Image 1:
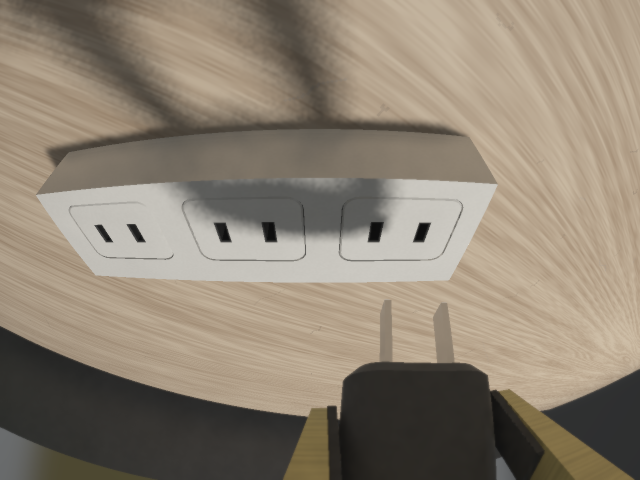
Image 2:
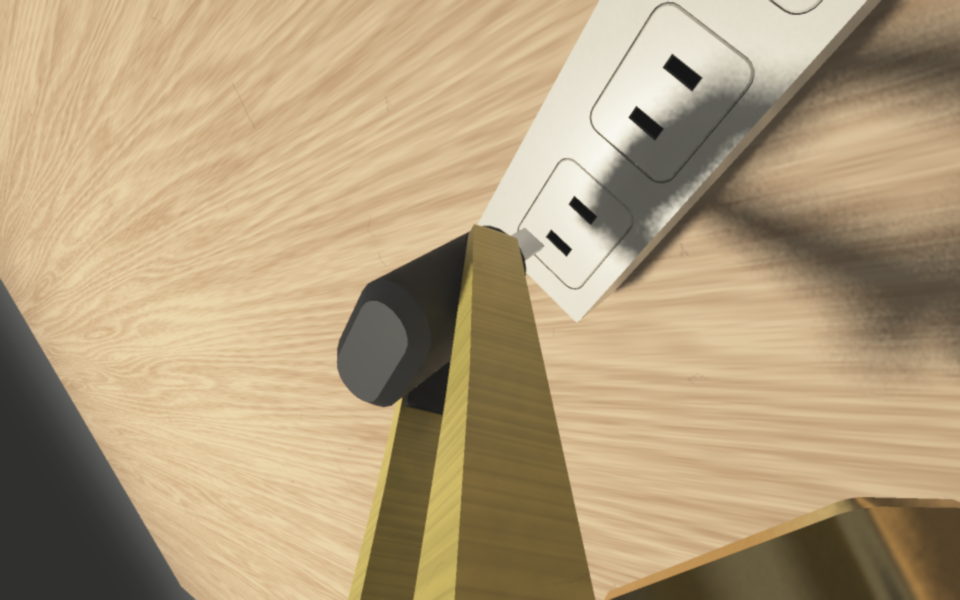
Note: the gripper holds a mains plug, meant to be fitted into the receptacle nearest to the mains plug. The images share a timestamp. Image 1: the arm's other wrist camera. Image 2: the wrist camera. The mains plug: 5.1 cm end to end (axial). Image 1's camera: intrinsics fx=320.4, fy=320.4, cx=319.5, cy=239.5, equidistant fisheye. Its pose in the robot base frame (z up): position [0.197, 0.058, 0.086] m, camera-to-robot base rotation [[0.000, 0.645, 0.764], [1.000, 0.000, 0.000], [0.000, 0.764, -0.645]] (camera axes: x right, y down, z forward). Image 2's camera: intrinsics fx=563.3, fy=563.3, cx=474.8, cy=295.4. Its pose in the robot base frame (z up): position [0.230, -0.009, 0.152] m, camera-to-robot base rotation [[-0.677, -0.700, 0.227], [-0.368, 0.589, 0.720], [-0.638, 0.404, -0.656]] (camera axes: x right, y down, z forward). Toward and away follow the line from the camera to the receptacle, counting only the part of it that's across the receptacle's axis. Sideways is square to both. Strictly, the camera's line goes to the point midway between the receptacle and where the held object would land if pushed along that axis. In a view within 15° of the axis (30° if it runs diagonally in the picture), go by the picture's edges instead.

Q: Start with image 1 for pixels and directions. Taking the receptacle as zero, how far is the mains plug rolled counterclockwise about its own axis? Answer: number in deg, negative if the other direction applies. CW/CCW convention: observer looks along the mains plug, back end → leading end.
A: 0
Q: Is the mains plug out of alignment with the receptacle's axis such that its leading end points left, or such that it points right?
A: right
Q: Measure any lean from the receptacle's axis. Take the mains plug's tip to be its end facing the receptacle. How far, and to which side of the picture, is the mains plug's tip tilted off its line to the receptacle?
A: 5° to the right
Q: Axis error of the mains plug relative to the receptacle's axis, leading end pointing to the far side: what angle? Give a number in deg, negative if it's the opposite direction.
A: 5
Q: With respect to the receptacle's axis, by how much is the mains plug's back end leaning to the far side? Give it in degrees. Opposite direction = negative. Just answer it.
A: -5
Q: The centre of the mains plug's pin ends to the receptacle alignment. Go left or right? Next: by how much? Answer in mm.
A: 0 mm
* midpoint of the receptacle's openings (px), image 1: x=399, y=232
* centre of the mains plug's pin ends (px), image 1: x=413, y=307
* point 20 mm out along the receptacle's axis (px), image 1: x=411, y=299
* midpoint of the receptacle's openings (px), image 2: x=570, y=227
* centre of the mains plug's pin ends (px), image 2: x=520, y=256
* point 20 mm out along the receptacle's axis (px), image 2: x=526, y=254
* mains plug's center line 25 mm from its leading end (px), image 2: x=459, y=296
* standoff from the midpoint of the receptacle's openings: 22 mm
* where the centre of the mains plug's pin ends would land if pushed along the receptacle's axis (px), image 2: x=569, y=226
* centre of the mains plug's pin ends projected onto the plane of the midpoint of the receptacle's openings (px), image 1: x=398, y=233
